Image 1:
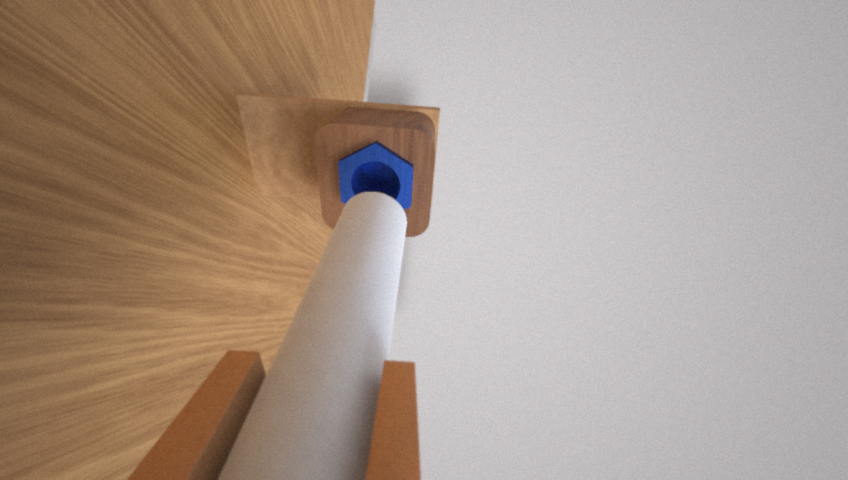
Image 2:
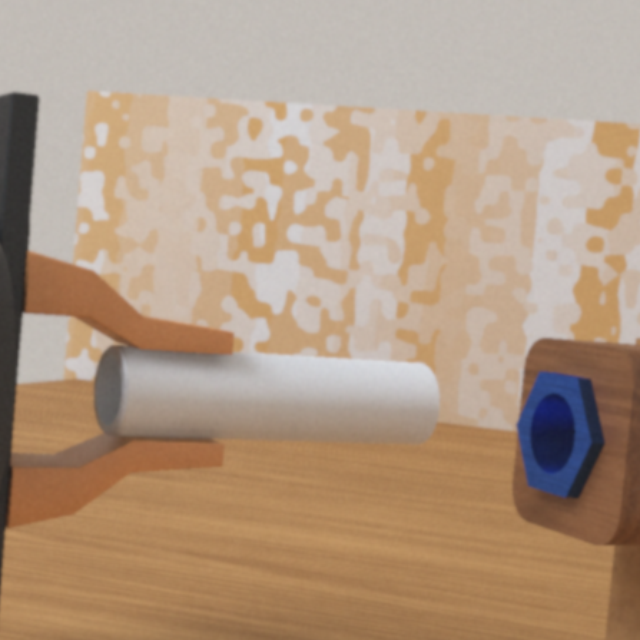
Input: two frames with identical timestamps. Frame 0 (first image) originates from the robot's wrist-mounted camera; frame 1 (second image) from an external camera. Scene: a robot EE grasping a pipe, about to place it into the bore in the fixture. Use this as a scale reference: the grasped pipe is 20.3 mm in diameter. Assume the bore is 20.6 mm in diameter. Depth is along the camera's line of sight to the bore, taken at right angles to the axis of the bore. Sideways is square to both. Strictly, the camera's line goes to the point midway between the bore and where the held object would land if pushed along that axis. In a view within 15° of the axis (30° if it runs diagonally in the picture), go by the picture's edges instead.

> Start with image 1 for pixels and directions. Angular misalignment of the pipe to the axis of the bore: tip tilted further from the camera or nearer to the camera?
nearer
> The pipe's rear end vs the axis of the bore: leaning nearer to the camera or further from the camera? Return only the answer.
further
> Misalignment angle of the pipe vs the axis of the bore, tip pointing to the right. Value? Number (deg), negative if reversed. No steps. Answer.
-1.2
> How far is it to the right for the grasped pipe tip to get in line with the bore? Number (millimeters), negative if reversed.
-3.9
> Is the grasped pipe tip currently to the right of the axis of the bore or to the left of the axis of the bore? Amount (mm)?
3.9 mm right
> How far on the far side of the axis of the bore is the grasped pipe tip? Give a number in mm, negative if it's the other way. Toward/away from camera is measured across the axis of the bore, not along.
-5.4
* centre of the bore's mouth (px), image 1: (375, 185)
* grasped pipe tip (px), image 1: (374, 220)
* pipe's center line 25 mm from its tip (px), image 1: (359, 273)
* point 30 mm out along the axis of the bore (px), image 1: (362, 218)
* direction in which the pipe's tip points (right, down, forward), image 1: [0.03, -0.57, 0.82]
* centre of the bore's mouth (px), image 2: (552, 433)
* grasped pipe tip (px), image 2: (417, 404)
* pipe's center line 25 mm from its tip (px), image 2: (328, 400)
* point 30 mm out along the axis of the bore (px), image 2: (450, 429)
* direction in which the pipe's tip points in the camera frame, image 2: [0.87, 0.05, 0.49]
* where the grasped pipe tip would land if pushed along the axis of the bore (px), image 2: (546, 410)
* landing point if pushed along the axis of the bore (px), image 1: (388, 177)
